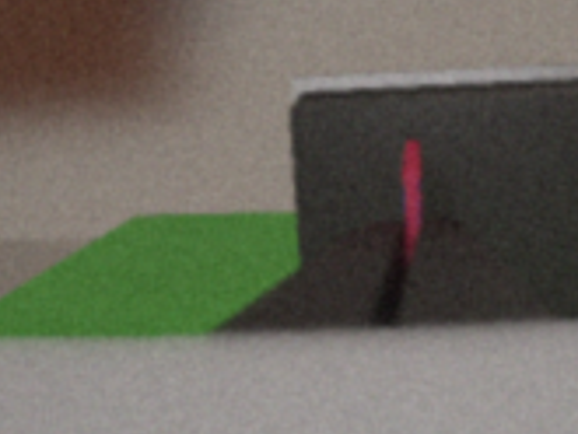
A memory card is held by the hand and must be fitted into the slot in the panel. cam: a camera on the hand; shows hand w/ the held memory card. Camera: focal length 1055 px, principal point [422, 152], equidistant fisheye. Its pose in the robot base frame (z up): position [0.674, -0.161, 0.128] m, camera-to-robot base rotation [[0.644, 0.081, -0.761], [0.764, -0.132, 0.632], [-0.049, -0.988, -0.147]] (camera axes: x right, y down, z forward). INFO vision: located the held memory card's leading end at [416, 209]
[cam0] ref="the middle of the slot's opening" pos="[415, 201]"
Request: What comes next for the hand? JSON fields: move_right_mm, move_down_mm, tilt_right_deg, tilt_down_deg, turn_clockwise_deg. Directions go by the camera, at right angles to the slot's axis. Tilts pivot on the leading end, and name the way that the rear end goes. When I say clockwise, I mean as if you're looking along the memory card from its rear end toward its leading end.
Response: {"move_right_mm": -0.1, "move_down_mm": 0.0, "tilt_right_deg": 0, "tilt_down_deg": 0, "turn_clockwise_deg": 0}

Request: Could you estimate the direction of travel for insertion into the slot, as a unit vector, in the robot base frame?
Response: [-0.76, 0.64, 0.00]

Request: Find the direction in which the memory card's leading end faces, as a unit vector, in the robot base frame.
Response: [-0.76, 0.64, 0.00]

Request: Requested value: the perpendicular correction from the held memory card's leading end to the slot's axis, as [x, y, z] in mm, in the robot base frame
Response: [0.0, -0.1, 0.0]
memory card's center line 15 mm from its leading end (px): [415, 228]
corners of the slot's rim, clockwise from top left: [405, 135], [419, 134], [426, 267], [412, 267]
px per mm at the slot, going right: 5.5
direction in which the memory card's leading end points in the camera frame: [0.00, -0.15, 0.99]
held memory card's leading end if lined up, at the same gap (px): [415, 209]
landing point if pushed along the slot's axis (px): [416, 201]
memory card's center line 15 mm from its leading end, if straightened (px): [415, 228]
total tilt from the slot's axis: 0 degrees
